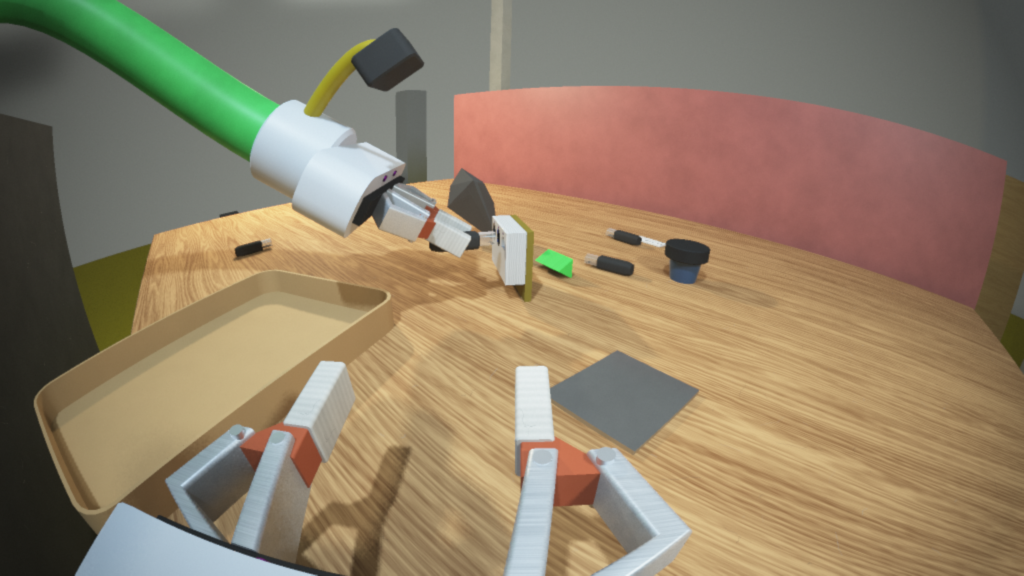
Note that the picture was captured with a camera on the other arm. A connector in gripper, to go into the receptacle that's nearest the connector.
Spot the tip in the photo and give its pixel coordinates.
[494, 238]

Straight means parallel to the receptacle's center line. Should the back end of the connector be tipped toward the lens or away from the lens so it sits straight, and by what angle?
Away from the lens, 13°

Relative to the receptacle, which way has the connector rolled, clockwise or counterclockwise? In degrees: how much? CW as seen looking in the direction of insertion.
Can't tell exactly from this view: somewhere between 22° clockwise and 11° counterclockwise. I'd look again from closer, or from another side.

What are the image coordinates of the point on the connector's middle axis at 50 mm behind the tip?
[433, 243]

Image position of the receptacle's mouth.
[503, 243]

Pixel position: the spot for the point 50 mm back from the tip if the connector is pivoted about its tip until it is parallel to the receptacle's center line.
[431, 241]

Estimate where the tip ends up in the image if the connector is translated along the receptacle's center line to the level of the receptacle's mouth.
[502, 238]

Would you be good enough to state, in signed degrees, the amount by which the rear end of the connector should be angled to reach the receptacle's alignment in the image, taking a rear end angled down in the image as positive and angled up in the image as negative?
-2°

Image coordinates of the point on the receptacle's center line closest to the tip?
[494, 244]

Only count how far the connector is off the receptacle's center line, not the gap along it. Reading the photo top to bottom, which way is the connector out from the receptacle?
Toward the top

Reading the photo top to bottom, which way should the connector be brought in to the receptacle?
Toward the bottom

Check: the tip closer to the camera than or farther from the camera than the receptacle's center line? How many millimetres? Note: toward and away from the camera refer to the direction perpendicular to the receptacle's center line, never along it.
Unclear from this view: probably between 3 mm closer and 15 mm farther. A closer look or another angle would help.
